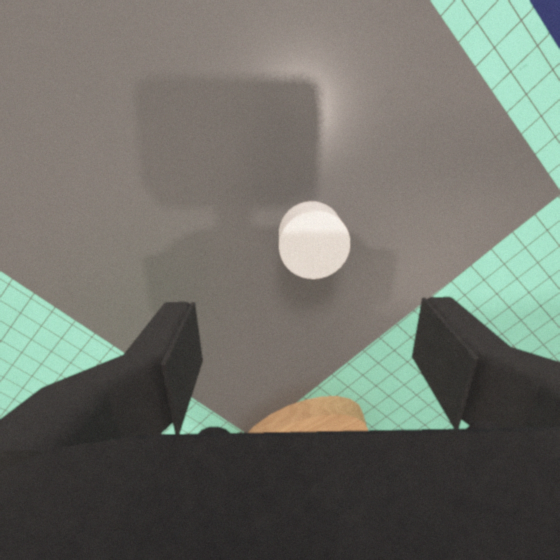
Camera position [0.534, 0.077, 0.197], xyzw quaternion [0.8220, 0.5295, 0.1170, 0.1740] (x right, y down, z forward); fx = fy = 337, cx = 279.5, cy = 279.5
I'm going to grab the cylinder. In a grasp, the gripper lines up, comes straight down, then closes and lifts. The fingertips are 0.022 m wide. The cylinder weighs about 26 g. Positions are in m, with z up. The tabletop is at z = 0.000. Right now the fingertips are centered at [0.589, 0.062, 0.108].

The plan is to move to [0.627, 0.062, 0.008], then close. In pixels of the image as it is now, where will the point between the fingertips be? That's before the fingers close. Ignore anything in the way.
[317, 288]

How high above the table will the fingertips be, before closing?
0.008 m

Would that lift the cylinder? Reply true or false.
false

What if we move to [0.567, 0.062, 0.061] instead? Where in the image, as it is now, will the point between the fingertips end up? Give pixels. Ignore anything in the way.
[277, 224]

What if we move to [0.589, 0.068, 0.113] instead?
[329, 331]

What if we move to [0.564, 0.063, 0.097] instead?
[277, 246]

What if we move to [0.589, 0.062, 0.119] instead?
[311, 351]

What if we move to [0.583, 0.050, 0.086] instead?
[266, 295]

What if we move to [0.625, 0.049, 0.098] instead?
[308, 399]
